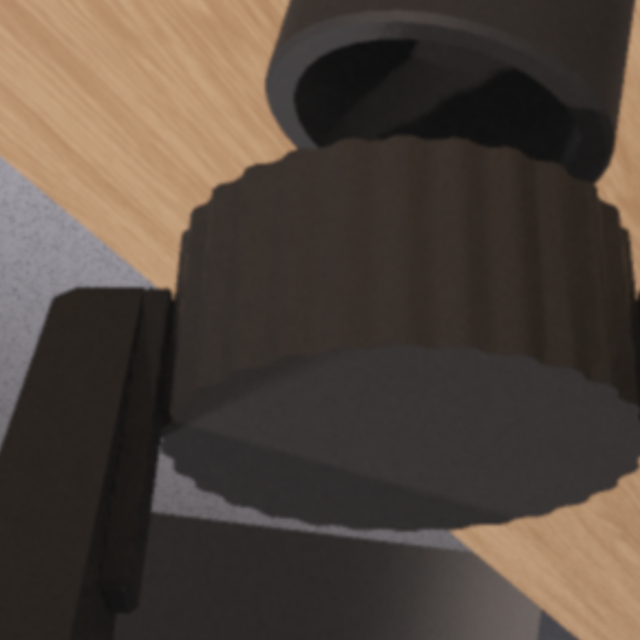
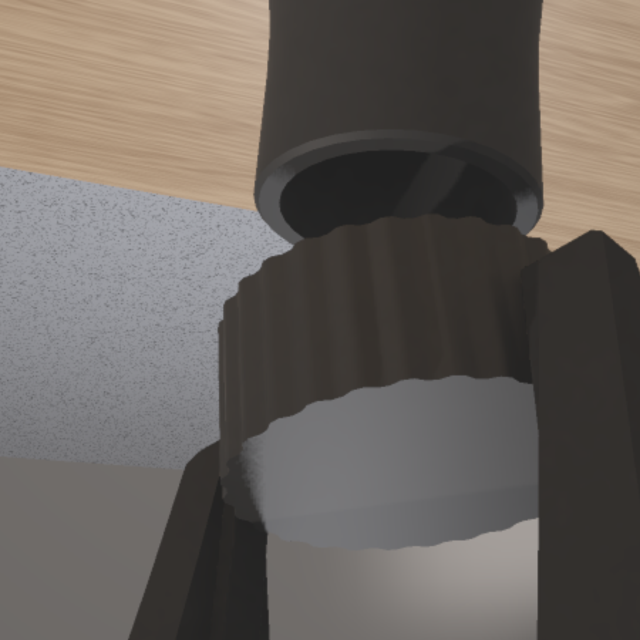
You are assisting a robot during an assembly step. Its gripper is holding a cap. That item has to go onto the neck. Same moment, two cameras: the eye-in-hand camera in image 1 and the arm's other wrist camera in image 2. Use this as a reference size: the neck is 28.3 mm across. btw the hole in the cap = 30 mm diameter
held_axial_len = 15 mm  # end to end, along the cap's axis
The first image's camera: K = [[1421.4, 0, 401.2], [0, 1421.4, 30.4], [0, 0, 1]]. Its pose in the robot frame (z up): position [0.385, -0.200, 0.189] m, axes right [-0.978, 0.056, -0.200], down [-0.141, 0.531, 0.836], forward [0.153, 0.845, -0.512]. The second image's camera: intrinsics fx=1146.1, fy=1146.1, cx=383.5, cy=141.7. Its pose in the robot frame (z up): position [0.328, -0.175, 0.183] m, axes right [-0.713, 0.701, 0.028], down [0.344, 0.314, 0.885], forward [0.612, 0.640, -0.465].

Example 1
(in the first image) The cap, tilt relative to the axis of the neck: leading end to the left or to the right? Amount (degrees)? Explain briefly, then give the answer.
Leading end at (405, 259)
10 mm back along its center line: (405, 384)
If it were straight, that would be at (376, 382)
The difference has a component of 28.6 px to the right
At about 14.11 px/mm, that's 28.6 / 14.11 = 2.0 mm
Its back end leans asin(2.0 / 10) = 12° that way, so its leading end points to the left
Answer: left, 12°
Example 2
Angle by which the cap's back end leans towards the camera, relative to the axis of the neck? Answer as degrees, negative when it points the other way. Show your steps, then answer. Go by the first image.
If it were straight, the cap would be seen about 63° from end-on
It's seen about 61° from end-on
Its back end leans 63 - 61 = 2° nearer to the camera, so its leading end points further from the camera
Answer: +2
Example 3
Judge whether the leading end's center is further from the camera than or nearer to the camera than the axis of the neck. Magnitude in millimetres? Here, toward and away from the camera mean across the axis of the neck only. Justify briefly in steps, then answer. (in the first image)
The first image: leading end at (405, 259), neck at (435, 128)
The second image: leading end at (400, 322), neck at (397, 211)
Let g be the gap along the axis, d the offset away from the first image's camera, and s the offset to the right in the first image
s ≈ 0.0 mm
In the first image it looks 10.0 mm out along the axis: 0.84 g + 0.54 d = 10.0
In the second image it looks 0.6 mm across the axis (right is positive): 0.6 d + 0.8 s = 0.6
Solving: g = 11.3 mm, d = 1.0 mm
Answer: further, 1.0 mm
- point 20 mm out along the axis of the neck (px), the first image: (381, 360)
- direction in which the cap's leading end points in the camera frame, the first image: [0.00, -0.79, 0.61]
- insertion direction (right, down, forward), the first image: [0.20, -0.78, 0.59]
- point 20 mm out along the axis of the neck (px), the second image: (390, 411)
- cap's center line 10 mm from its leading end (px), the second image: (413, 421)
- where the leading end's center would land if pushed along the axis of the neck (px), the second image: (404, 215)
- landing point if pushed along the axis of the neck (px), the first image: (434, 135)
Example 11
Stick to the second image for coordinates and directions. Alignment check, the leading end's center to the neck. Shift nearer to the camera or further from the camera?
nearer
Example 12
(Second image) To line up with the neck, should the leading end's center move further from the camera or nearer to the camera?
nearer
